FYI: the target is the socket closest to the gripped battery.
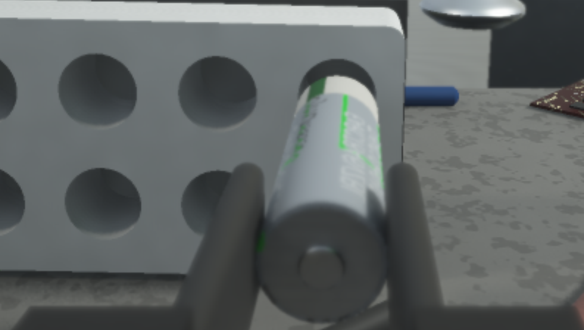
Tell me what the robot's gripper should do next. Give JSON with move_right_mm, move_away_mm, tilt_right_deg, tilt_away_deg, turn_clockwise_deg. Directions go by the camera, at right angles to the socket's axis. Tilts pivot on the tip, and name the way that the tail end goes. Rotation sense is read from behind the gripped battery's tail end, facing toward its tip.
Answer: {"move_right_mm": -0.4, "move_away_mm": 0.0, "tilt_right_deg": 0, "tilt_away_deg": 0, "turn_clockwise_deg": 0}
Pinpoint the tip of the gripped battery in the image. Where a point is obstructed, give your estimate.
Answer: [337, 115]
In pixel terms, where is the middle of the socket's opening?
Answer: [337, 97]
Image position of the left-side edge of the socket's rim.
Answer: [298, 92]
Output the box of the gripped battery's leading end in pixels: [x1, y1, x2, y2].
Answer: [296, 75, 377, 153]
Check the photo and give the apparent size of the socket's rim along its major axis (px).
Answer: 79 px
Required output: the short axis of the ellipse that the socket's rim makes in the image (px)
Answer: 75 px
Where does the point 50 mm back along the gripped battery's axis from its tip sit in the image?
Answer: [326, 215]
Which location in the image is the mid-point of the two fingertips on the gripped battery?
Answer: [325, 216]
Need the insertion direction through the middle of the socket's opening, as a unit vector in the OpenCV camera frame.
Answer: [0.00, -0.19, 0.98]
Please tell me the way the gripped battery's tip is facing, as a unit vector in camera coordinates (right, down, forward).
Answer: [0.00, -0.19, 0.98]
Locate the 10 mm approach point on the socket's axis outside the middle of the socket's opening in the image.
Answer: [335, 109]
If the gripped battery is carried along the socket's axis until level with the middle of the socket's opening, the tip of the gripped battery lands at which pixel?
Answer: [338, 97]
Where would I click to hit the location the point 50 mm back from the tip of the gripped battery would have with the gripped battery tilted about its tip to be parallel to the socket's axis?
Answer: [326, 215]
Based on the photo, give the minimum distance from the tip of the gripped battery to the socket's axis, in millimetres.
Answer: 0.4 mm
